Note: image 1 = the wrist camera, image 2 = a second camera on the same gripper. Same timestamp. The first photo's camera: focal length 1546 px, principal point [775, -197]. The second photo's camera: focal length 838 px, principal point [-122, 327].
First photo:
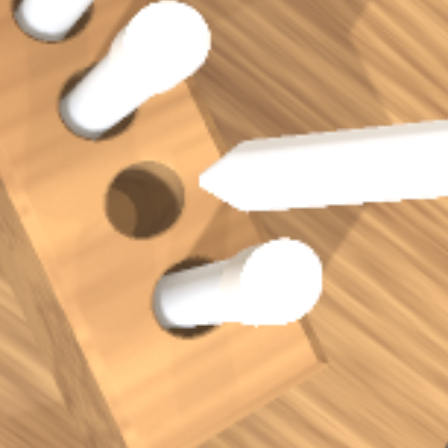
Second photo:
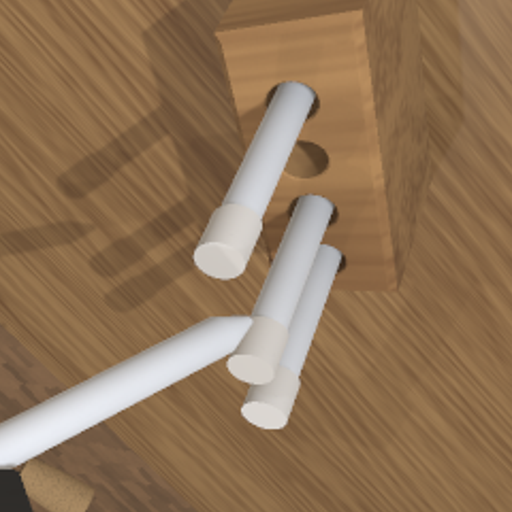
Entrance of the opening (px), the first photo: [146, 198]
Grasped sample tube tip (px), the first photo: [205, 179]
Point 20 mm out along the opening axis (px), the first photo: [170, 187]
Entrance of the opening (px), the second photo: [302, 161]
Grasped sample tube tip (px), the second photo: [248, 320]
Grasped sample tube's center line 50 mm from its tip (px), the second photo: [62, 416]
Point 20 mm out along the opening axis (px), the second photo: [280, 211]
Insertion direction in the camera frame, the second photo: [0.50, -0.72, 0.48]
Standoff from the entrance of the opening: 58 mm
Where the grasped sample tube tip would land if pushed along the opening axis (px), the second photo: [316, 156]
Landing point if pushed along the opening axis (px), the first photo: [128, 215]
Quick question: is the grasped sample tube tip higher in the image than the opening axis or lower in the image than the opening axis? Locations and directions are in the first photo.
Lower
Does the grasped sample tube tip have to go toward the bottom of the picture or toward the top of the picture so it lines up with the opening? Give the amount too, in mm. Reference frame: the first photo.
Up, 3 mm
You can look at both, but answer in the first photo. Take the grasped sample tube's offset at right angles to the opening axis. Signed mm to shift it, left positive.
-2 mm
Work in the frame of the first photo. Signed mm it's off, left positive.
2 mm
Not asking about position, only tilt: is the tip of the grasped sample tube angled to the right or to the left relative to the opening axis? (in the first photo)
Left
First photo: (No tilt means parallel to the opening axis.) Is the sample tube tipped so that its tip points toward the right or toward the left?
Its tip points toward the left.
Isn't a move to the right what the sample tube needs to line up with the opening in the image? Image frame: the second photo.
No
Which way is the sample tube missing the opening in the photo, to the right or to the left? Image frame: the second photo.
It's missing it to the right.
